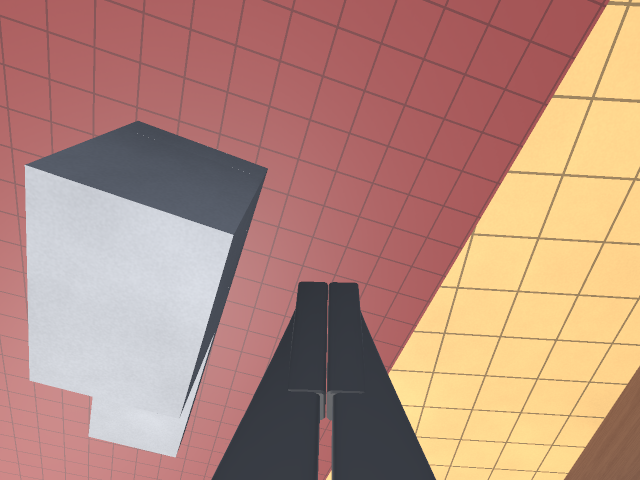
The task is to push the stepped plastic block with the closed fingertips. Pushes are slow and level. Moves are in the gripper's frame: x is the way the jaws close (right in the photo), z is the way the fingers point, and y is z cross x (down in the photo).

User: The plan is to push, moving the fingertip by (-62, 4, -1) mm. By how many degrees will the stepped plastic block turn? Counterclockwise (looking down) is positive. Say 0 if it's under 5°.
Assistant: 14
